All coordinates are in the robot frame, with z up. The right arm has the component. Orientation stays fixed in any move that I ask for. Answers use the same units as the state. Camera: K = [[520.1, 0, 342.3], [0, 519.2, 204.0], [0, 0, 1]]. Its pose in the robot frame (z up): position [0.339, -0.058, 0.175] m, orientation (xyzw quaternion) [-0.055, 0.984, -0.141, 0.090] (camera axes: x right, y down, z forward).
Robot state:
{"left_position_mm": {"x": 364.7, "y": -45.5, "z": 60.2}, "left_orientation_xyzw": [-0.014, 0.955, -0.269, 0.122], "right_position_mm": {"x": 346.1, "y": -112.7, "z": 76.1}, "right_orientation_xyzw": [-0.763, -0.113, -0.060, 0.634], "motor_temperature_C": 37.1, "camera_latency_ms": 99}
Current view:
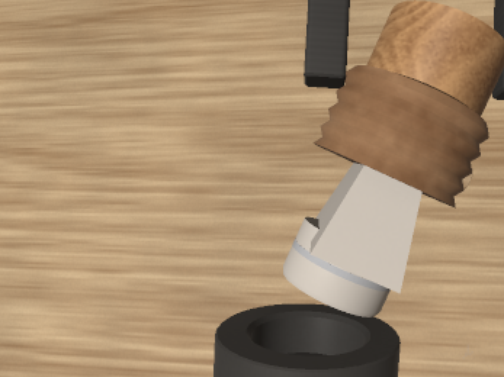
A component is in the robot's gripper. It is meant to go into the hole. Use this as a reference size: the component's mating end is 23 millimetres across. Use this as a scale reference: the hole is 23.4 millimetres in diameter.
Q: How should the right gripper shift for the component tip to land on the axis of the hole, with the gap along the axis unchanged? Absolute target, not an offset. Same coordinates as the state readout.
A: {"x": 348.7, "y": -110.3, "z": 81.8}
